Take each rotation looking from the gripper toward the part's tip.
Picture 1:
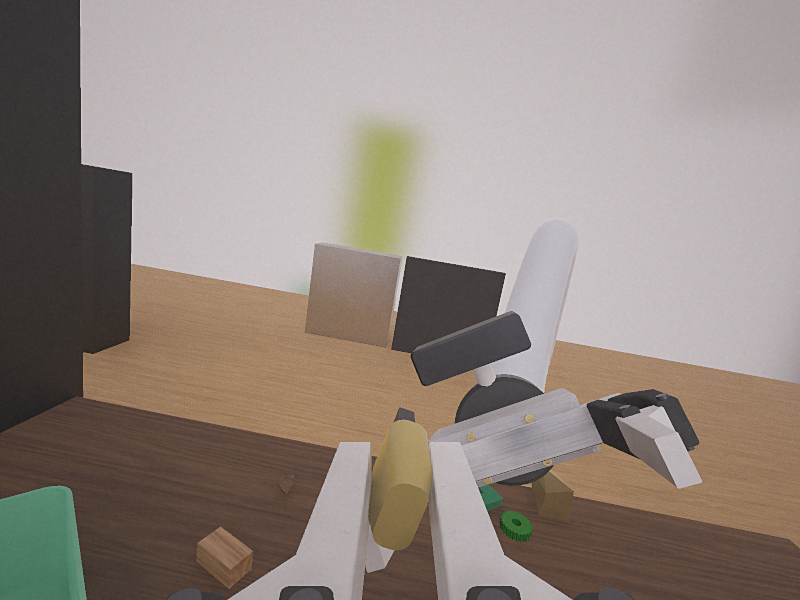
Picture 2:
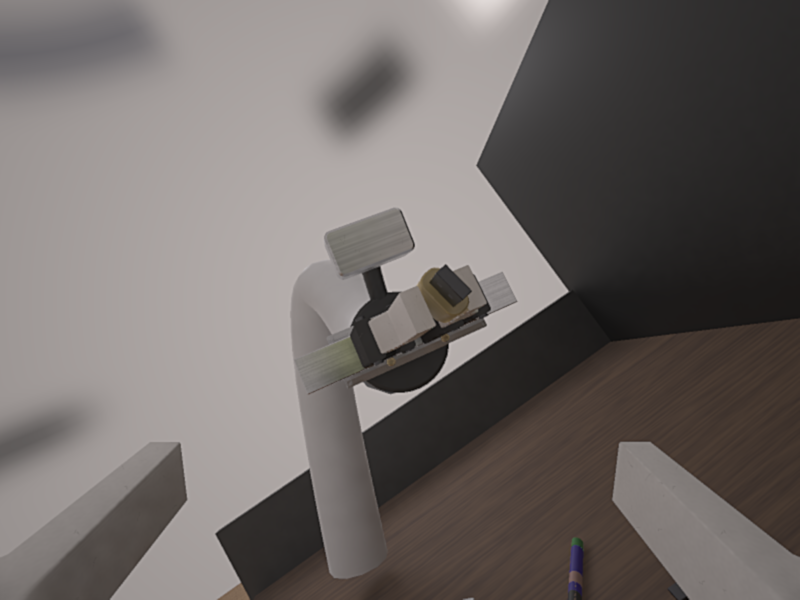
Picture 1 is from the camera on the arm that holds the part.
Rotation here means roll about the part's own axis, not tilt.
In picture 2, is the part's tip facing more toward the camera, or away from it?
toward
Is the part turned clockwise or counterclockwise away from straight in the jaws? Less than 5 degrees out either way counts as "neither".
clockwise
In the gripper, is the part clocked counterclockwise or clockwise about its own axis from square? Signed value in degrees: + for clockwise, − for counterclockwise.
19.8
